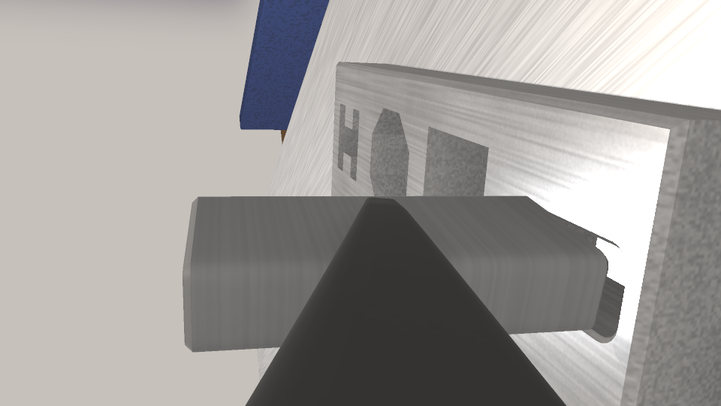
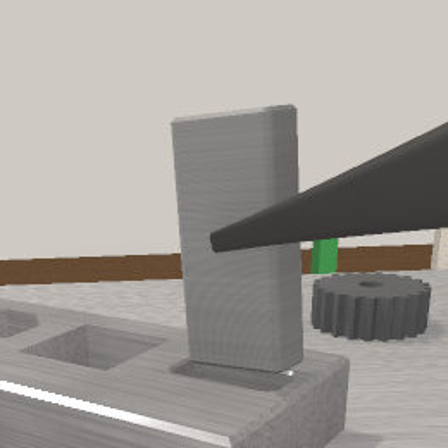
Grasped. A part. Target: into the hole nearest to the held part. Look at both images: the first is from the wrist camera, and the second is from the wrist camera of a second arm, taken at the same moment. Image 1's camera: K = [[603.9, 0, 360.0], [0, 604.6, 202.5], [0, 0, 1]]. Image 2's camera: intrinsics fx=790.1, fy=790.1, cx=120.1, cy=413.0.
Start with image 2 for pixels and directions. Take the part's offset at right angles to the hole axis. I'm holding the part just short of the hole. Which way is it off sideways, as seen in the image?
Right.
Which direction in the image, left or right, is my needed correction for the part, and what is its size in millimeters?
Left, 4 mm
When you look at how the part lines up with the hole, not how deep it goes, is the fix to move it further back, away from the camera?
No
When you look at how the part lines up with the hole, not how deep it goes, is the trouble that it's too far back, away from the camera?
Yes
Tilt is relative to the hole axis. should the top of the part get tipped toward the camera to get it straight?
yes
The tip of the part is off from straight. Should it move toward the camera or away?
away
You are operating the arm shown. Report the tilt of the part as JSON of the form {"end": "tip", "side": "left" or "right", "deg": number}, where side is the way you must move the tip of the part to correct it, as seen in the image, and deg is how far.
{"end": "tip", "side": "left", "deg": 4}
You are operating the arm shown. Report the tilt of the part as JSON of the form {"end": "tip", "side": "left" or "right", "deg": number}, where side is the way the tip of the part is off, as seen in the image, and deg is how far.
{"end": "tip", "side": "right", "deg": 4}
